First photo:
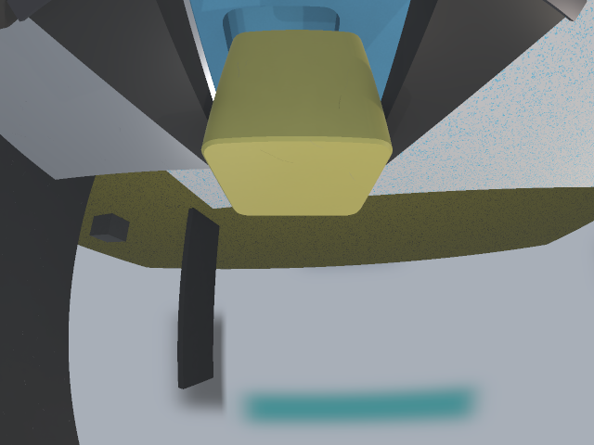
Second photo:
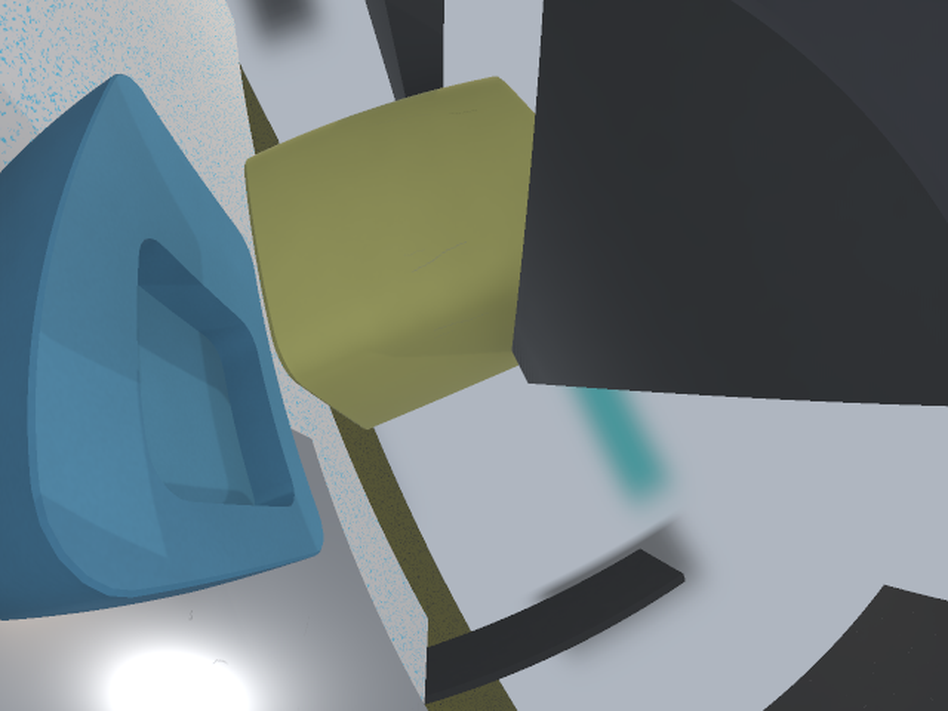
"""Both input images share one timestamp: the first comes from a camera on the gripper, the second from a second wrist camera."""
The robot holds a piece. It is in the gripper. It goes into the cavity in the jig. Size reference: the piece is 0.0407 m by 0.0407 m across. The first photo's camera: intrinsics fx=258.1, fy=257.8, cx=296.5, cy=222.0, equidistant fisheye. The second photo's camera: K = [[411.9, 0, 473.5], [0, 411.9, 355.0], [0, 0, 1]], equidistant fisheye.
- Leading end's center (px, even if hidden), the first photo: (297, 77)
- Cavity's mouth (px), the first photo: (281, 52)
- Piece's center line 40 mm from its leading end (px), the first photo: (296, 173)
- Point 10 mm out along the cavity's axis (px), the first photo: (280, 65)
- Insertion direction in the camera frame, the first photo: [0.00, -0.94, 0.33]
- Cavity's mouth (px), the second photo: (218, 384)
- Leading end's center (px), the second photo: (303, 304)
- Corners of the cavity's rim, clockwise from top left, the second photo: (141, 224), (253, 330), (301, 507), (157, 498)
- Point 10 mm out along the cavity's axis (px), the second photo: (264, 362)
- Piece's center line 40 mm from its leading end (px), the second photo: (515, 222)
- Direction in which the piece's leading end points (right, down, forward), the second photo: [-0.91, 0.38, -0.14]
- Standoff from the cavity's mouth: 20 mm
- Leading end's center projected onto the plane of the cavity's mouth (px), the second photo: (208, 350)
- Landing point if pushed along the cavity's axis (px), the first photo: (297, 49)

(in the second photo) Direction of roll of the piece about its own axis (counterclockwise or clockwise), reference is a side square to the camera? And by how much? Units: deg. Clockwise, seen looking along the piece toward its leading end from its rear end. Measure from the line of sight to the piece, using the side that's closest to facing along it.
Clockwise, 34°

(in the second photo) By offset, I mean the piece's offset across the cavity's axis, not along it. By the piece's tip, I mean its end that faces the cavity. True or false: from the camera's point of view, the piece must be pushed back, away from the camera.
False

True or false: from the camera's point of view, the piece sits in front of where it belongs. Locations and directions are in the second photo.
False

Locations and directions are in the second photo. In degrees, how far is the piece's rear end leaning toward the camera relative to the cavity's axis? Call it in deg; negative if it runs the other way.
0

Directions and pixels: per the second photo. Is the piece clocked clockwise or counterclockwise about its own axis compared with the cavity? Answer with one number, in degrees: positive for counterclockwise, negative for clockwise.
+1

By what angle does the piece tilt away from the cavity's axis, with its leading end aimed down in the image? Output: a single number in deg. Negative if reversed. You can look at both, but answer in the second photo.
0
